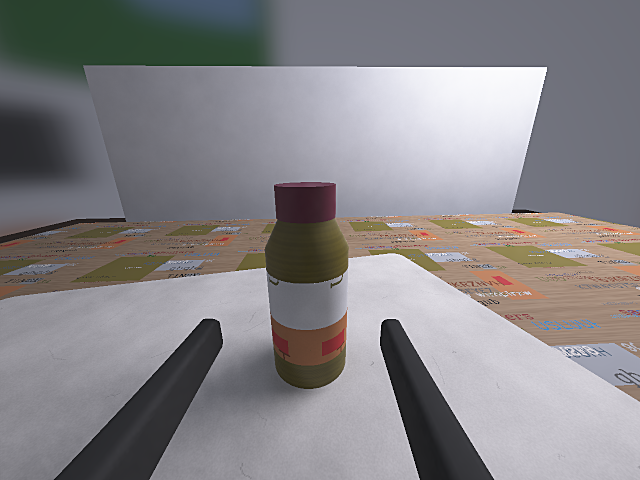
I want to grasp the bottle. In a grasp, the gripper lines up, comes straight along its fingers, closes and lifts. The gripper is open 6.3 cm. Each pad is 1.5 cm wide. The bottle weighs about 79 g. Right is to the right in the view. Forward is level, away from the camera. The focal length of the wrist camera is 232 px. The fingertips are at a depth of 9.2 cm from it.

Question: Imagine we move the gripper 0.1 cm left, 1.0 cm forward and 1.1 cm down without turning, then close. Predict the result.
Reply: The fingers miss it, and close on air.
